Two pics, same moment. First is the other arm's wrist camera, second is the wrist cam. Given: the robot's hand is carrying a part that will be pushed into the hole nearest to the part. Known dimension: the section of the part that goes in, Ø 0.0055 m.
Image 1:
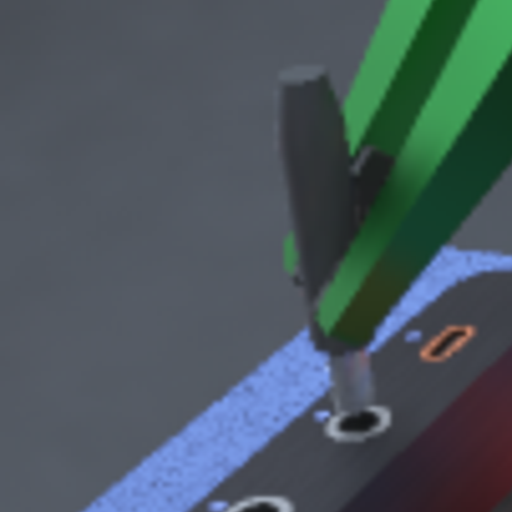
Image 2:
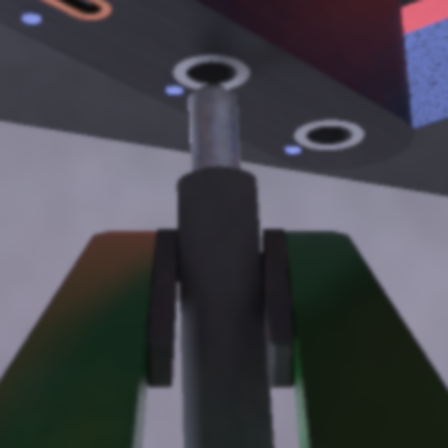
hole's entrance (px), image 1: x=359, y=423
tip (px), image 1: x=356, y=408
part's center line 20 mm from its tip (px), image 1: x=335, y=278
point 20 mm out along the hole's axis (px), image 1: x=335, y=291
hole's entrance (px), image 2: x=211, y=72
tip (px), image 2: x=212, y=91
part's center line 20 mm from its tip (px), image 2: x=220, y=263
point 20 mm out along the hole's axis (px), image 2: x=210, y=242
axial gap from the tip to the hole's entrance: 2 mm
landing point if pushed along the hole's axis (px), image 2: x=212, y=73
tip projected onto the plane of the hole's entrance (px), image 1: x=358, y=423
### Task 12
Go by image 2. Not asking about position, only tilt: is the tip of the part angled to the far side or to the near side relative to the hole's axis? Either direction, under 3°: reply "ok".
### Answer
ok
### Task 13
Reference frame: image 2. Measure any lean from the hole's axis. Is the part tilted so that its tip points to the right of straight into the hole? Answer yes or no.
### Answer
no
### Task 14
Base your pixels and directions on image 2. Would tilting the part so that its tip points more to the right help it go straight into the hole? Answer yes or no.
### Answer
yes
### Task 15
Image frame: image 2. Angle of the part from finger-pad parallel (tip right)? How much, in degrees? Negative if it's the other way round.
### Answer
-3
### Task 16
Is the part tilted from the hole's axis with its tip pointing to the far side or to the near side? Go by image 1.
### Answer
far side
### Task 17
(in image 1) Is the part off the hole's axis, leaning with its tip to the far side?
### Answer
yes
